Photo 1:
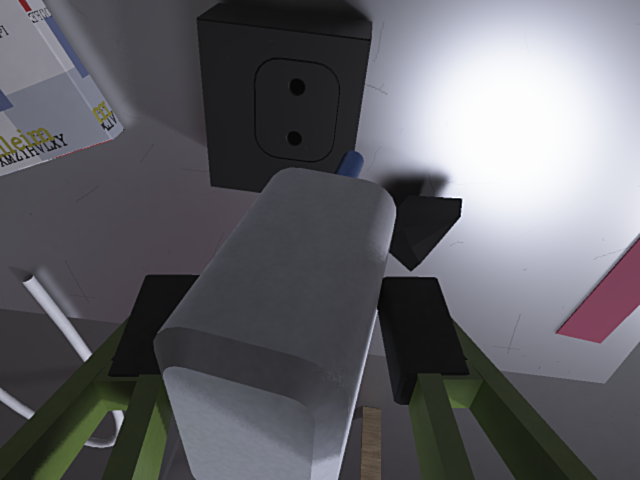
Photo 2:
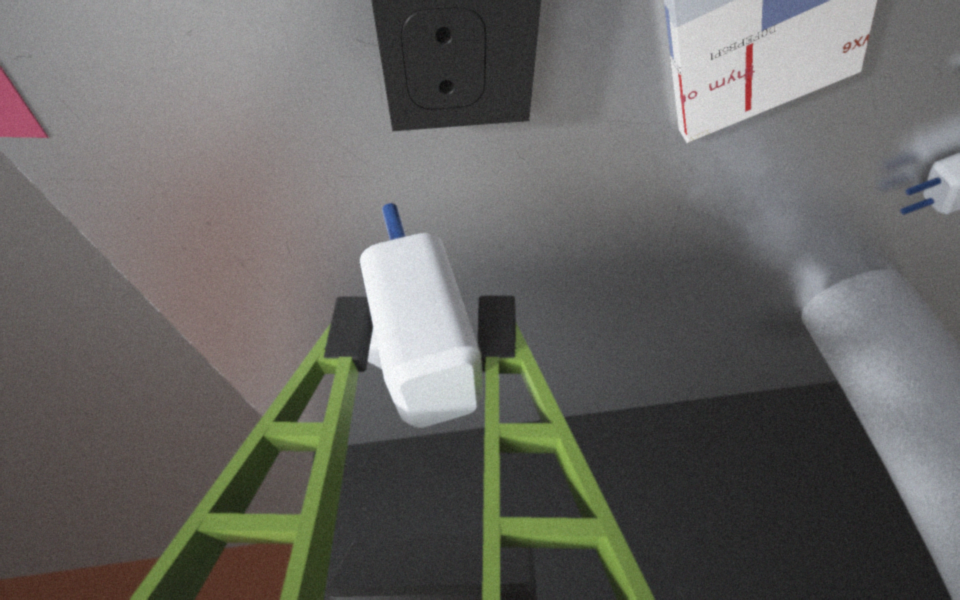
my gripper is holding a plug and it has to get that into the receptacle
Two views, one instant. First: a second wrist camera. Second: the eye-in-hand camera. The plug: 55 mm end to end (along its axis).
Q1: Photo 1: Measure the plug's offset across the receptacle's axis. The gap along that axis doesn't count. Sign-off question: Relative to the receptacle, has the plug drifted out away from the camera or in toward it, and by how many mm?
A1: In toward the camera, 15.3 mm
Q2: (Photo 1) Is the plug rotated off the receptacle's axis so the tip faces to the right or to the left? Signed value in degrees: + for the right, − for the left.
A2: 9
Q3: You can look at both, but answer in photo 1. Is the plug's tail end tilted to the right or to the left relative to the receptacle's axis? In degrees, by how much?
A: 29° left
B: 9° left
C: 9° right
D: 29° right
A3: B
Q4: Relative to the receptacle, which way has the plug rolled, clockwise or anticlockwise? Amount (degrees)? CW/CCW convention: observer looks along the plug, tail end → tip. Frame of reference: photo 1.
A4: 2° anticlockwise
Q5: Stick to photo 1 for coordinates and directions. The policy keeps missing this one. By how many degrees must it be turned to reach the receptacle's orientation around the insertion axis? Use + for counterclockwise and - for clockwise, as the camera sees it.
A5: -2°
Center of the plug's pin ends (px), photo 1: (349,200)
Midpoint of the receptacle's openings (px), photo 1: (295,113)
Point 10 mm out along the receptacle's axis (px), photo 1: (290,125)
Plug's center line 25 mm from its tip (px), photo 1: (316,277)
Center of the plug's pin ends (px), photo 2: (395,231)
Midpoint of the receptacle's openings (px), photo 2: (445,62)
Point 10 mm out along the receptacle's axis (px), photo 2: (447,77)
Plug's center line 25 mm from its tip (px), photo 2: (413,296)
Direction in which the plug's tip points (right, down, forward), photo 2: [-0.28, -0.78, 0.56]
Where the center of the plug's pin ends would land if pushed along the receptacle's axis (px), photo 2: (390,98)
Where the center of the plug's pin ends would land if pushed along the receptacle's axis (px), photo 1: (360,86)
